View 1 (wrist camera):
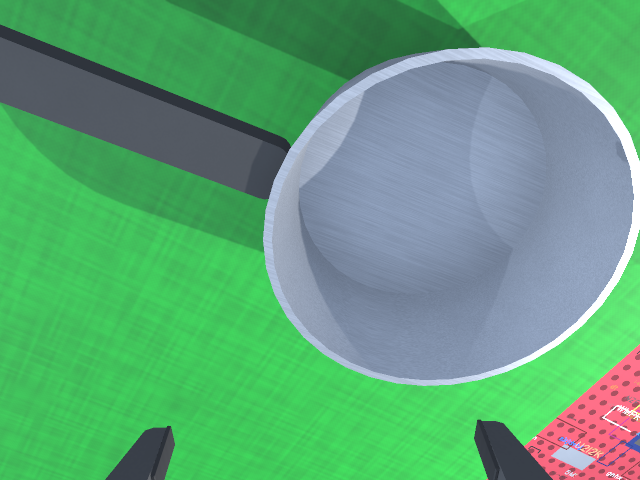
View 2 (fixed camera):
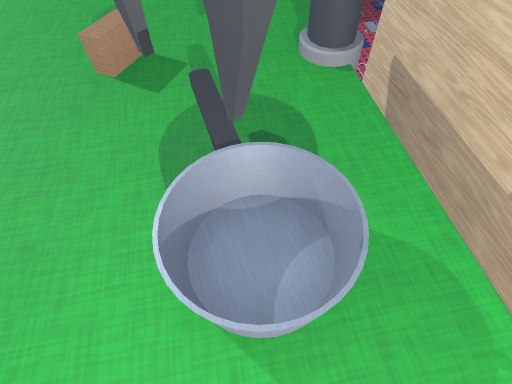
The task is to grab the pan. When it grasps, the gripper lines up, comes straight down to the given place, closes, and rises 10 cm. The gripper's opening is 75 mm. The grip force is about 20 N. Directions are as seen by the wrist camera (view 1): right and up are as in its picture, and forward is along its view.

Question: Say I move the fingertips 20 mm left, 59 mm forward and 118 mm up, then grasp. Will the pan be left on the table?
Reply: Yes

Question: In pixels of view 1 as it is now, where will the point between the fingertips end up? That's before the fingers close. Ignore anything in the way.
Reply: (267, 47)
